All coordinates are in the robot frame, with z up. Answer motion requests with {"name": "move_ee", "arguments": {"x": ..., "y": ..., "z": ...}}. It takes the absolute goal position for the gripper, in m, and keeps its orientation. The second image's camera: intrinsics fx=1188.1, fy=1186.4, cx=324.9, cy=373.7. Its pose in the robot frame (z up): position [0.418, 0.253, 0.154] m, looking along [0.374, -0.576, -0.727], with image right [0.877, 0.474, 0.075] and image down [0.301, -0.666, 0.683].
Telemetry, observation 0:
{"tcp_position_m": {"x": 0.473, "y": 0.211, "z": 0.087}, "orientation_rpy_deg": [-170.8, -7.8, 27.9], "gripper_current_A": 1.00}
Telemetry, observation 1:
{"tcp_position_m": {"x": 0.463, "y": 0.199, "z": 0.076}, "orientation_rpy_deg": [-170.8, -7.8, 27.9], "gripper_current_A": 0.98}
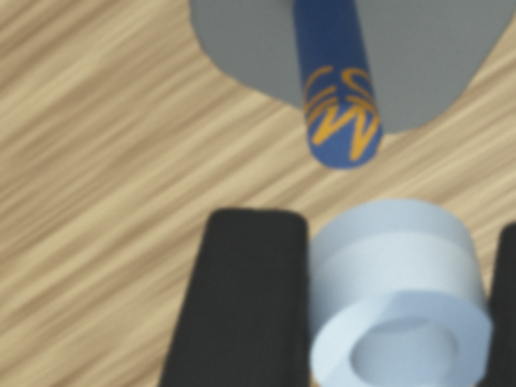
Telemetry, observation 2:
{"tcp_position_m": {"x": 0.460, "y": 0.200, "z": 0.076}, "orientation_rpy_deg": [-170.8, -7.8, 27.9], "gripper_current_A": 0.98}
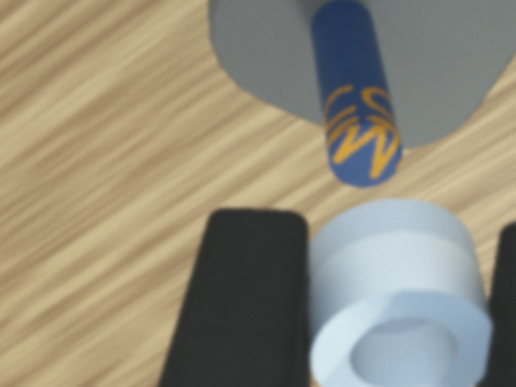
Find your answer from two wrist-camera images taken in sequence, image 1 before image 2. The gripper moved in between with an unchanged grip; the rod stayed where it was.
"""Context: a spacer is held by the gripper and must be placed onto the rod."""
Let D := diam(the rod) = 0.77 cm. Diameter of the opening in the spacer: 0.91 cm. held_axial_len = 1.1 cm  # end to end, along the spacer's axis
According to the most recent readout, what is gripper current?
0.98 A
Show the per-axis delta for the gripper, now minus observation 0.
{"x": -0.013, "y": -0.011, "z": -0.011}
